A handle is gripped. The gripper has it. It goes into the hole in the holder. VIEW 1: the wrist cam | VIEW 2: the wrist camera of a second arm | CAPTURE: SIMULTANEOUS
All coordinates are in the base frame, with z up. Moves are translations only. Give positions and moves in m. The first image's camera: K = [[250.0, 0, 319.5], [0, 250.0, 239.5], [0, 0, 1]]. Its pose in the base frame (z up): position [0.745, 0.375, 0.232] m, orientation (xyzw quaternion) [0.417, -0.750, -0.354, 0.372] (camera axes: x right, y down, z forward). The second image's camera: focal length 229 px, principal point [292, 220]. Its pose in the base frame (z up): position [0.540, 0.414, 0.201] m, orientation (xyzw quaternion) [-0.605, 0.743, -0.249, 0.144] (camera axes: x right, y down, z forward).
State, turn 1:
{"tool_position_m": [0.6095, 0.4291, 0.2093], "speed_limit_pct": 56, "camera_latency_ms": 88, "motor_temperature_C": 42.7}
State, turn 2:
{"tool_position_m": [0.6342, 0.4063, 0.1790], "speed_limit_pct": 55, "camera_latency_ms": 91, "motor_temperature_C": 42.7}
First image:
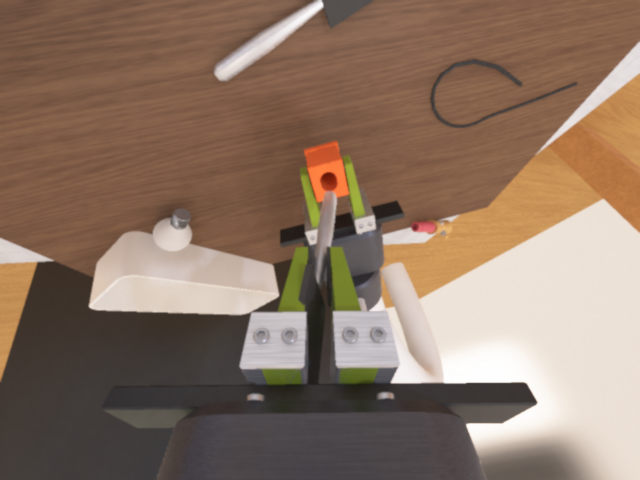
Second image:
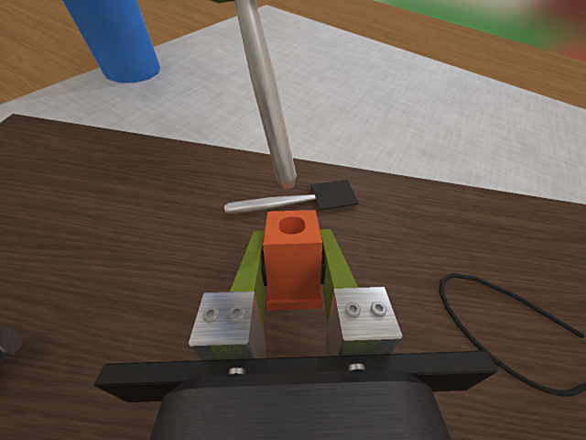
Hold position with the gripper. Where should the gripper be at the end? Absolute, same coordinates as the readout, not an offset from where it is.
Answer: [0.6342, 0.4063, 0.1790]

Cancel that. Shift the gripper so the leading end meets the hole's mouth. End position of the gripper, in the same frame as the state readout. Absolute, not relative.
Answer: [0.6252, 0.4052, 0.1600]

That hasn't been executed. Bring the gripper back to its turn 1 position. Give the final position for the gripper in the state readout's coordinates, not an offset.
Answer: [0.6095, 0.4291, 0.2093]
